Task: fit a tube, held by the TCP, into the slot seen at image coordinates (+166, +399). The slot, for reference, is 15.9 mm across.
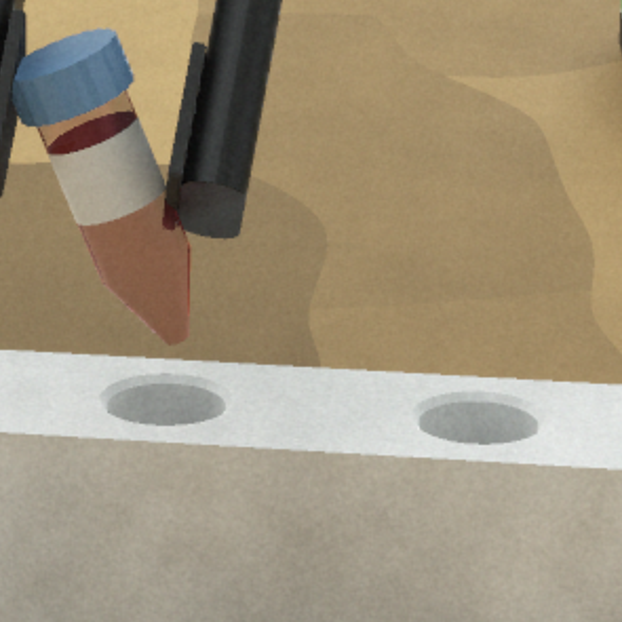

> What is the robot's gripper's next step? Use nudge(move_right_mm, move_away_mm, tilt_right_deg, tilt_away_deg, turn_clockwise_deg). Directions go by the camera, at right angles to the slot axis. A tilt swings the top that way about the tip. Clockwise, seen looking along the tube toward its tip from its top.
nudge(-1.4, 21.7, 22, -2, 0)
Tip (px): (177, 339)
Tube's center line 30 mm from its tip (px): (88, 124)
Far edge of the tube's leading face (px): (177, 335)
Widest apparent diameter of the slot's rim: 120 px
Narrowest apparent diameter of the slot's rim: 46 px
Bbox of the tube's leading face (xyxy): [166, 333, 188, 345]
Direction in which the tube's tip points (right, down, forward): [0.36, 0.87, 0.33]
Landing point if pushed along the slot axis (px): (177, 465)
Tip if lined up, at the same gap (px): (166, 277)
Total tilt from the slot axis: 22 degrees
